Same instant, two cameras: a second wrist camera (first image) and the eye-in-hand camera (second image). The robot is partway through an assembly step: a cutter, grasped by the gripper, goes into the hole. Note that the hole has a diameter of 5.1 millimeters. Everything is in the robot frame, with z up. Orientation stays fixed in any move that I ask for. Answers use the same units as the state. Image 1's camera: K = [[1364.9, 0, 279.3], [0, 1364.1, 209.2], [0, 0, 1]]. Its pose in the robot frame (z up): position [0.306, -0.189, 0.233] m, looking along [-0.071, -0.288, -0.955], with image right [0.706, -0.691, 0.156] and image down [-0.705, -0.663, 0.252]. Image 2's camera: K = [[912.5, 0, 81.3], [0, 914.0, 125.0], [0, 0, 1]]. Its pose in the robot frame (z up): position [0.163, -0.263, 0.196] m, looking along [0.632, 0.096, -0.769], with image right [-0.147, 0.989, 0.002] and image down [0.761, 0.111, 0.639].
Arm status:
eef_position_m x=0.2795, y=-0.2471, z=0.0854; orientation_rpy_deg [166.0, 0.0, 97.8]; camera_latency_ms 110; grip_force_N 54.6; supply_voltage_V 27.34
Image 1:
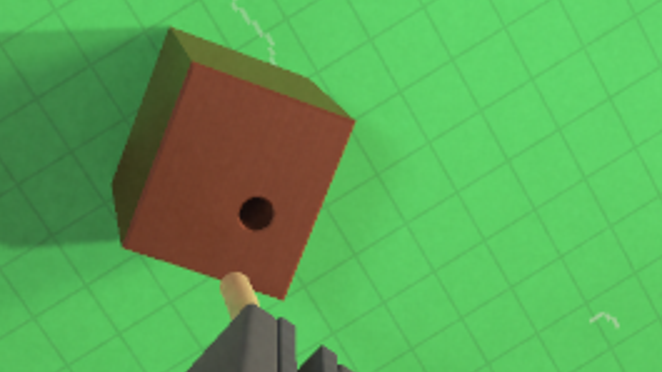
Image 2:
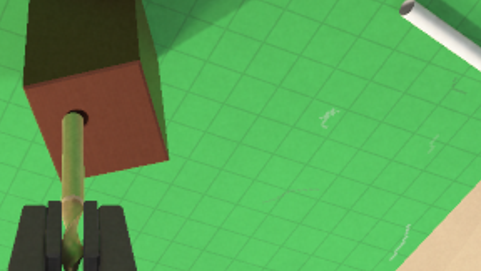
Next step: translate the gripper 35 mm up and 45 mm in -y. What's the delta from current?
x=0.0000, y=-0.0450, z=0.0350

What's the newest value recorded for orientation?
[166.0, 0.0, 97.8]

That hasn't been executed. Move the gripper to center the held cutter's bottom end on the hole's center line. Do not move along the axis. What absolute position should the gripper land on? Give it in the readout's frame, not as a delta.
x=0.2880, y=-0.2451, z=0.0854
